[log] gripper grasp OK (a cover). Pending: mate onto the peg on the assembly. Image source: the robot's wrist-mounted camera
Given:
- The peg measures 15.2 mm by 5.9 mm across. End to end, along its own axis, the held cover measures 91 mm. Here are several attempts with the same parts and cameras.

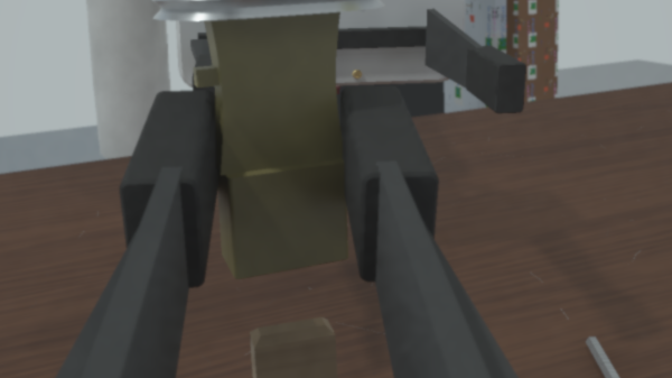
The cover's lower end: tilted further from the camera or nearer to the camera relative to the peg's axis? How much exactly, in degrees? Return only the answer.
0°
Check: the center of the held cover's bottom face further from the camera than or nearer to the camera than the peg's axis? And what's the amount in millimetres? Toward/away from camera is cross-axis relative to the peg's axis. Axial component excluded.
3.2 mm further
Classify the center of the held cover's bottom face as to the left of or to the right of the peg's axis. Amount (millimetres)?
0.5 mm left
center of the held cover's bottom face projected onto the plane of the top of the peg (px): [288, 317]

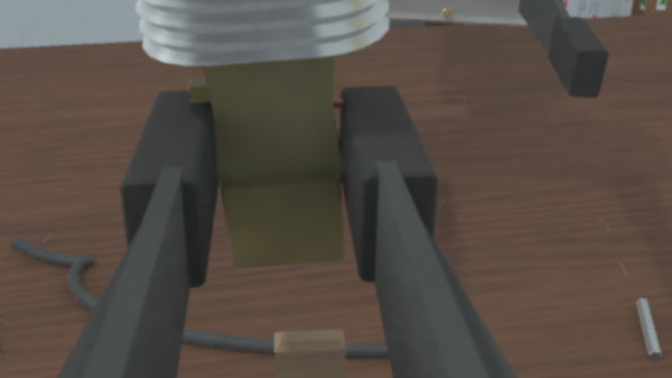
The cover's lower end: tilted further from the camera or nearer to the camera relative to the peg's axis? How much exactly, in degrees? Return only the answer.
6° further
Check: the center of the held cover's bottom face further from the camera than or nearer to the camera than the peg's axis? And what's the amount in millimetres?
3.1 mm nearer
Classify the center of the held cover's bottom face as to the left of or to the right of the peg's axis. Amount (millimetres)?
4.1 mm left
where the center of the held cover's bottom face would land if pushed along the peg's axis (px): [290, 346]

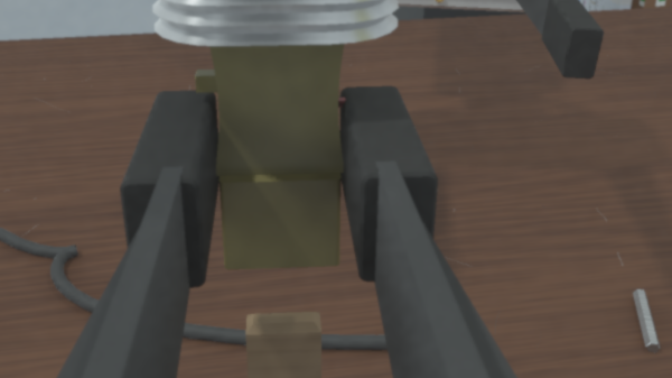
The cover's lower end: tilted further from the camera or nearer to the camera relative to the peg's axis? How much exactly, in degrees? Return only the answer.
0°
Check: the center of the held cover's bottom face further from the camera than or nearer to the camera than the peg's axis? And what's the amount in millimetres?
0.0 mm
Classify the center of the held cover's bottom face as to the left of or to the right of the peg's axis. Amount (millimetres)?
0.0 mm
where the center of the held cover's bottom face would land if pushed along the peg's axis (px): [283, 317]

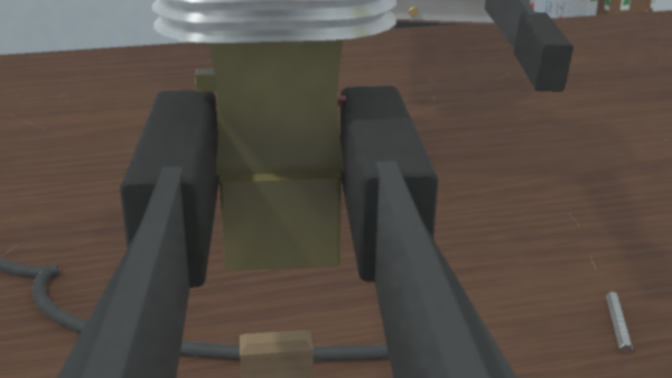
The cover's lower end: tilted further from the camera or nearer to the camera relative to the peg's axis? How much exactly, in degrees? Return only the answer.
1° nearer
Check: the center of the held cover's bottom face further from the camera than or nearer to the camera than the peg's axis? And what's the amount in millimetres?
2.9 mm nearer
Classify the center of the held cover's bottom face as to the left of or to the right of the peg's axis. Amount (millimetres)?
1.8 mm right
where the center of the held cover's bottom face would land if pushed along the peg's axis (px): [284, 346]

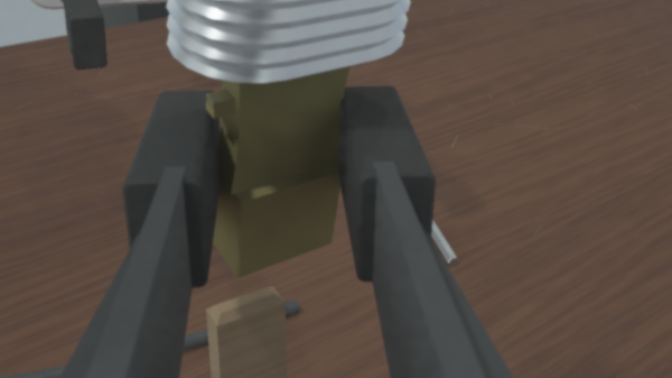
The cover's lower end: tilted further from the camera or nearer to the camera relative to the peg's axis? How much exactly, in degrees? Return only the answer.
9° further
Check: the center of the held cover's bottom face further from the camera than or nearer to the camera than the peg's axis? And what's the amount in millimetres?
0.4 mm further
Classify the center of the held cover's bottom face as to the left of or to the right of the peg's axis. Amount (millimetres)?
5.7 mm right
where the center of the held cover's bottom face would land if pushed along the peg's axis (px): [273, 296]

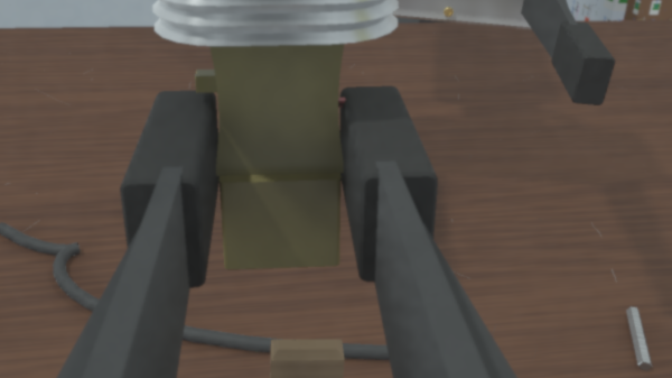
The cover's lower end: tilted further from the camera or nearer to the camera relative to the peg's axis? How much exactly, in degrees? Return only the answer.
1° nearer
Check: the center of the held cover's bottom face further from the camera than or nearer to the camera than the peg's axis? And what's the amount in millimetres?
0.6 mm nearer
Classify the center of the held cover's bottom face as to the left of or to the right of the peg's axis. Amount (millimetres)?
5.8 mm left
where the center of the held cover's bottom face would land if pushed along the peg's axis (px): [279, 345]

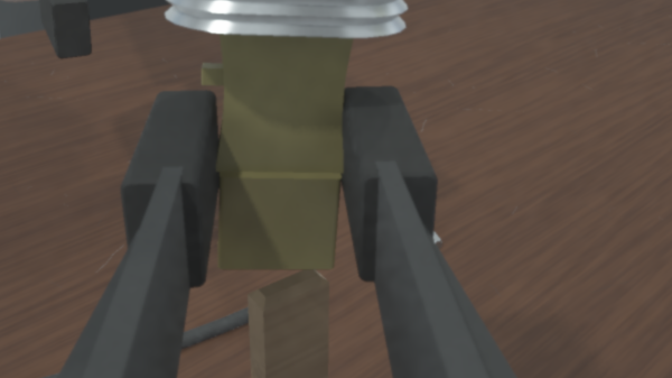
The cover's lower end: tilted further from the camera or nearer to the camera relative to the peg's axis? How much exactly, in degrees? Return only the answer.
4° nearer
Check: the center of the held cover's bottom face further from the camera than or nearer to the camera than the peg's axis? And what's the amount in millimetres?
0.8 mm further
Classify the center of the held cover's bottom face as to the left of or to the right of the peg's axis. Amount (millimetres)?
2.5 mm left
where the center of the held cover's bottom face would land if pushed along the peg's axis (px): [275, 279]

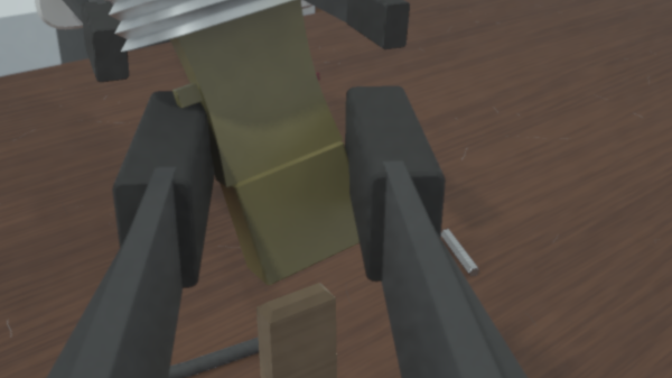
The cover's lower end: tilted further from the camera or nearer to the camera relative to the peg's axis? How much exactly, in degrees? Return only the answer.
11° nearer
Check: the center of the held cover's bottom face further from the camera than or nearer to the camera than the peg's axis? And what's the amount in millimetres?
6.1 mm nearer
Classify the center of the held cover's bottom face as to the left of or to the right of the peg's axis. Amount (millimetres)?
2.8 mm right
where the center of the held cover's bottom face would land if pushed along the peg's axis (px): [310, 315]
